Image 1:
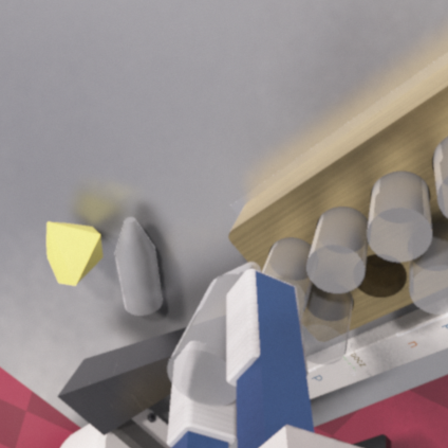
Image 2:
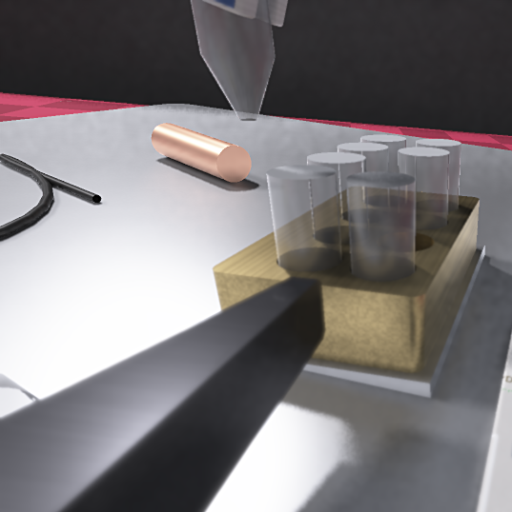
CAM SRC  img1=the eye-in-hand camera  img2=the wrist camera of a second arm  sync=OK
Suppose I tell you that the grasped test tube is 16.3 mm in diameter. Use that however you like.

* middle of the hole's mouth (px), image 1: (379, 276)
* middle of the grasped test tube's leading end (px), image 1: (252, 268)
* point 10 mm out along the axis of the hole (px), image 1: (378, 293)
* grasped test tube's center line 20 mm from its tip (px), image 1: (232, 313)
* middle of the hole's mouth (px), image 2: (405, 241)
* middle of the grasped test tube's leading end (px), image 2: (248, 119)
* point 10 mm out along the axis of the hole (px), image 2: (405, 209)
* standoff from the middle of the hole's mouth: 33.5 mm
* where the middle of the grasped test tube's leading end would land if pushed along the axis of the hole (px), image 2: (266, 243)
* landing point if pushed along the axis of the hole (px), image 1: (277, 212)
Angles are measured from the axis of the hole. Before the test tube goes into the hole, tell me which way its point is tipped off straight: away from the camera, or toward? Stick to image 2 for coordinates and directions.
Away
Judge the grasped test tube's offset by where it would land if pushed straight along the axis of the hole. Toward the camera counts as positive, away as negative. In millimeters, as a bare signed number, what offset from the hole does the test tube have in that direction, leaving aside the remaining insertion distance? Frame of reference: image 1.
15.1
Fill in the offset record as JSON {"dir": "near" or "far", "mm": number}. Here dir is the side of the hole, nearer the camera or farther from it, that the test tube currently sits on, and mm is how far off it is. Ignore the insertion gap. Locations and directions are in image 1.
{"dir": "near", "mm": 15.1}
